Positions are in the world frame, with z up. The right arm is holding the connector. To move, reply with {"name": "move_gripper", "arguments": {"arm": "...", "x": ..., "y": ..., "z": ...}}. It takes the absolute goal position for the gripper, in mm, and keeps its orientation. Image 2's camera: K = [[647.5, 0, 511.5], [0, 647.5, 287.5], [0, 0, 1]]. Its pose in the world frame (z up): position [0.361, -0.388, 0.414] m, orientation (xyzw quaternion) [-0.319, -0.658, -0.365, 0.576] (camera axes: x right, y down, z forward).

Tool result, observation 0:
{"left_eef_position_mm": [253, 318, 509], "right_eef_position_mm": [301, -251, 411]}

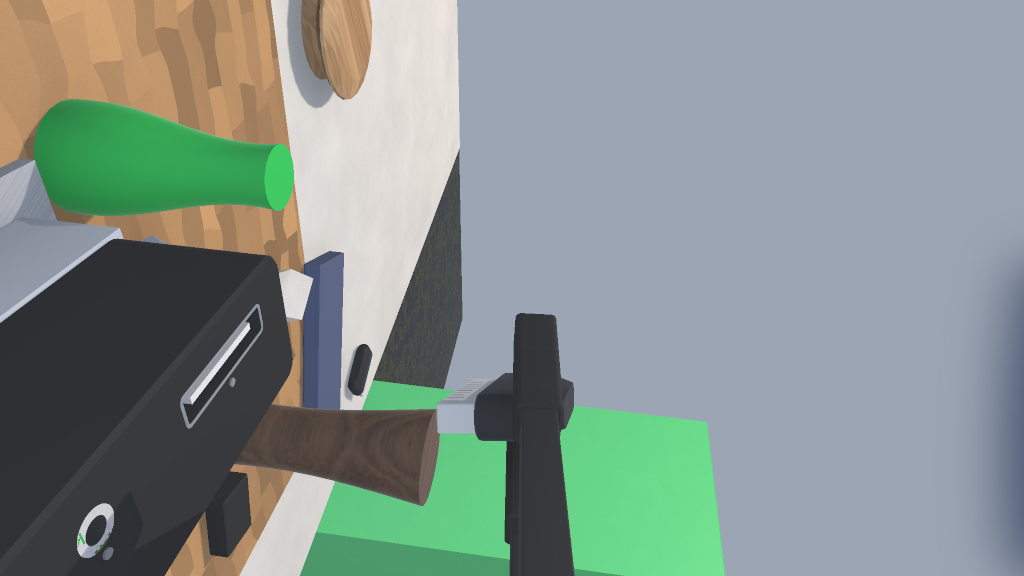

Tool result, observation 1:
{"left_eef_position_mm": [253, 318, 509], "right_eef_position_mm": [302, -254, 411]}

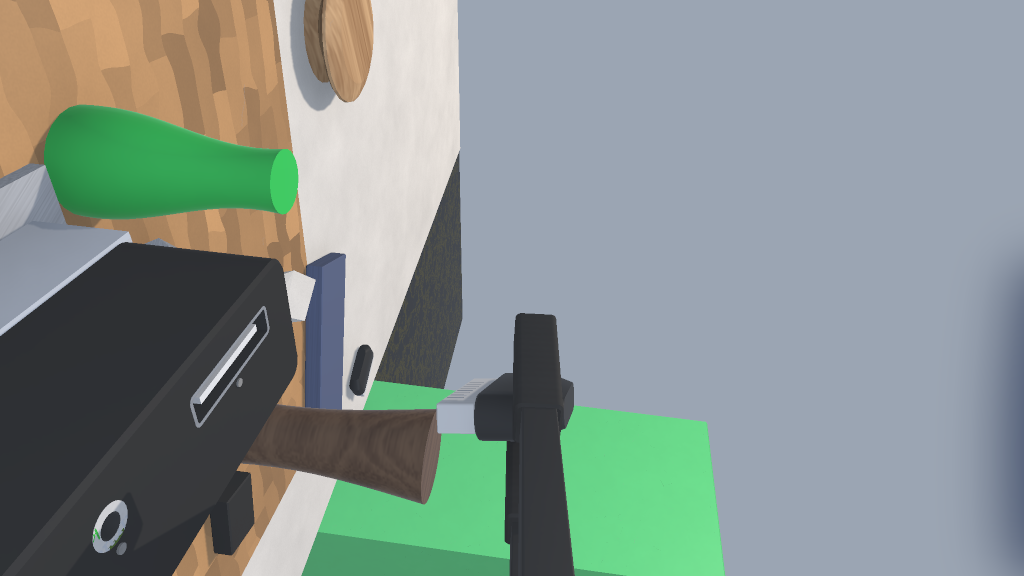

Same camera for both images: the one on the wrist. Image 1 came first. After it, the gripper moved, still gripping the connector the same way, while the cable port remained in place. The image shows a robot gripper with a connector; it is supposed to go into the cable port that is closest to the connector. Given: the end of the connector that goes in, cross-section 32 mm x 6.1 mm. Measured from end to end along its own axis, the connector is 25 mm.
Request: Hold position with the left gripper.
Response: {"name": "move_gripper", "arguments": {"arm": "left", "x": 253, "y": 318, "z": 509}}

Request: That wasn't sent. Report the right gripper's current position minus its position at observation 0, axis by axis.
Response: [1, -3, 0]
